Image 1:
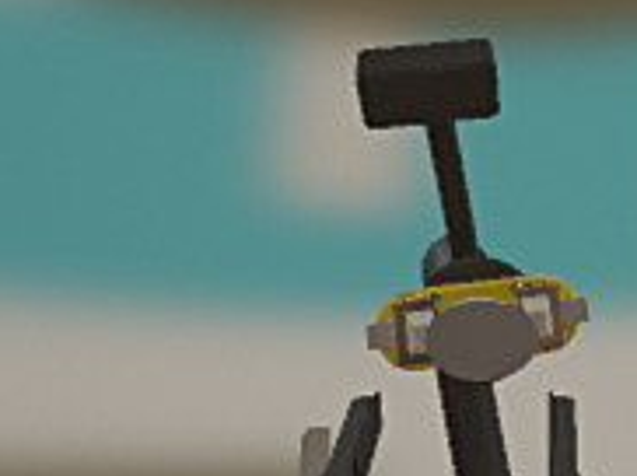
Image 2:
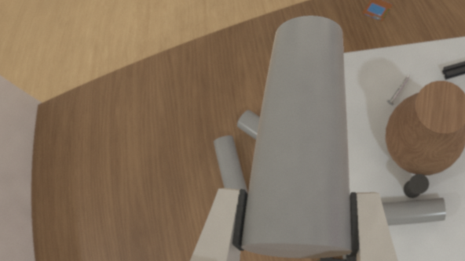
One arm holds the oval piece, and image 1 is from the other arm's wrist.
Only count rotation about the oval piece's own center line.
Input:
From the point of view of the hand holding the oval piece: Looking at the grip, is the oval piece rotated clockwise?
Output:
No
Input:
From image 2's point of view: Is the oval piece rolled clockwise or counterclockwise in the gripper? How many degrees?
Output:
6° counterclockwise
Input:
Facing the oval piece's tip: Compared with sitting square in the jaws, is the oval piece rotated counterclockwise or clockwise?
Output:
Clockwise
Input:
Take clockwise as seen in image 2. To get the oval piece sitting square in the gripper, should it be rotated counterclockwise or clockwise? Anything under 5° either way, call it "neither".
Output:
Clockwise
